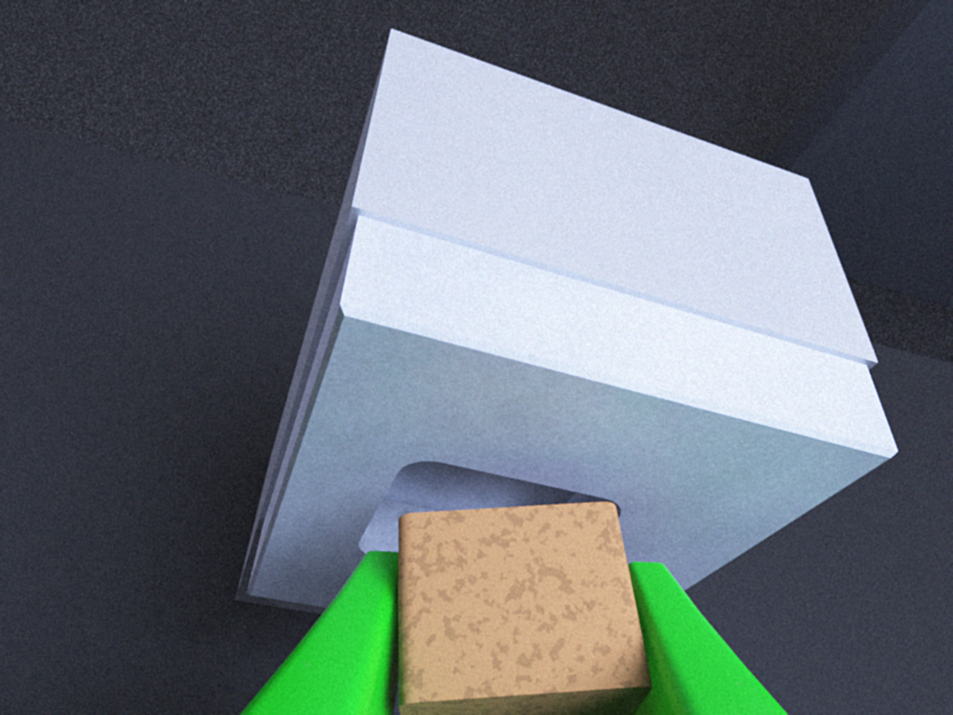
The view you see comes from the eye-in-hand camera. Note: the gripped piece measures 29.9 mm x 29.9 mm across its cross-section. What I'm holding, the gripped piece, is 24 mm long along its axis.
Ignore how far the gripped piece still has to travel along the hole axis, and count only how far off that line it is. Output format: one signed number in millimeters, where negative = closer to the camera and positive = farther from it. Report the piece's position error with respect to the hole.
-10

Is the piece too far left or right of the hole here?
right

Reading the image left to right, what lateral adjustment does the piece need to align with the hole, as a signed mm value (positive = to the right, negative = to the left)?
-3 mm

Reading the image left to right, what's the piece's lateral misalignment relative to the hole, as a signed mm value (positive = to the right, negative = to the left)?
+3 mm

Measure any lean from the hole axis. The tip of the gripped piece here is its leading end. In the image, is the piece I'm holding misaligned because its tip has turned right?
No

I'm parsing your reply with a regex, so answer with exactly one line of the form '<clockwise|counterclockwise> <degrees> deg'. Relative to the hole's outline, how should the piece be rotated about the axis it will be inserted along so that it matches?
clockwise 19 deg

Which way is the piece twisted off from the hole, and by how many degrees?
Counterclockwise, 19°

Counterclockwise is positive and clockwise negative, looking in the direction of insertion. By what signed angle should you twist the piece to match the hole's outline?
-19°
